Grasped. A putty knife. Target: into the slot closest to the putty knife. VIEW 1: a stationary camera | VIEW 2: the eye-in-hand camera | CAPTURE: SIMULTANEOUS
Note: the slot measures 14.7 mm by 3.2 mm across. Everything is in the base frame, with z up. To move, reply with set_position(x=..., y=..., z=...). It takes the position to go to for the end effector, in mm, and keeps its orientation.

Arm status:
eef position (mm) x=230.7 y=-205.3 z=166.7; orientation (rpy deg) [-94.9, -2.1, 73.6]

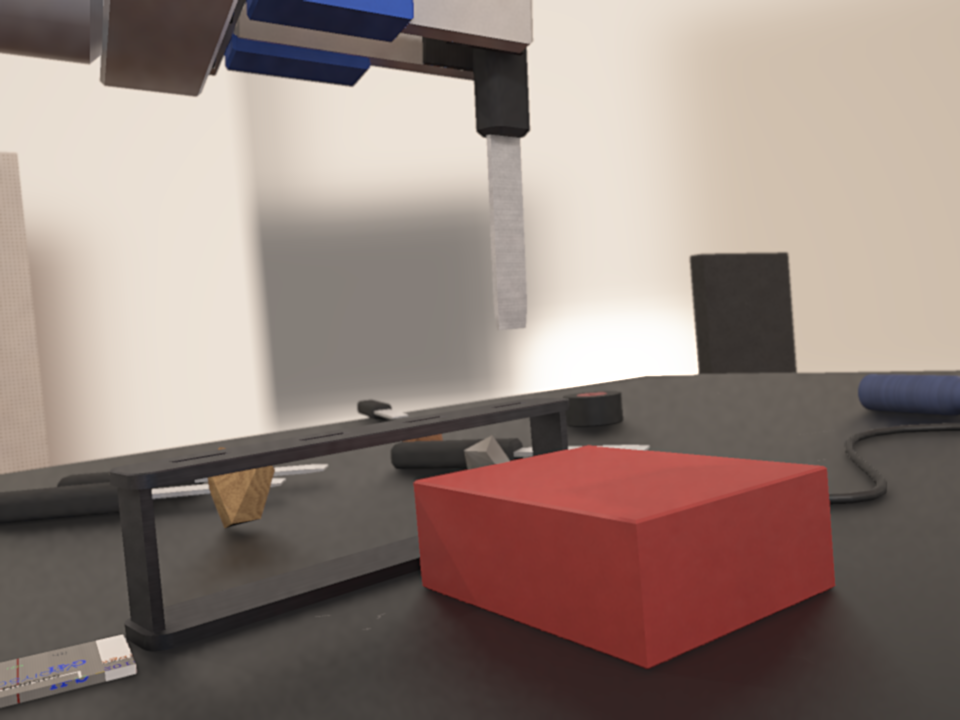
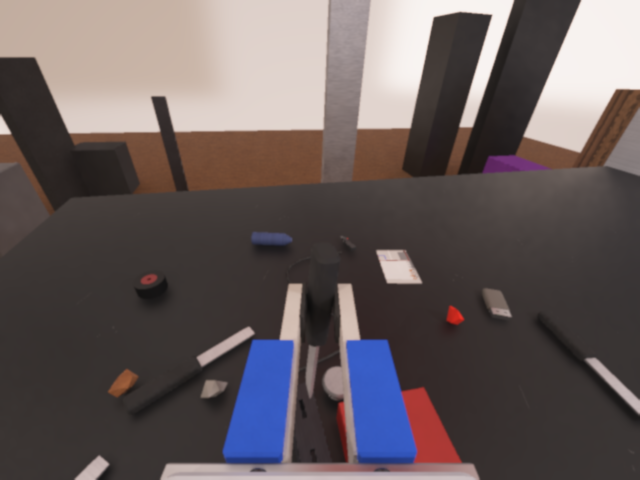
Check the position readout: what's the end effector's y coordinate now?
-205.3 mm
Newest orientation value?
[-94.9, -2.1, 73.6]
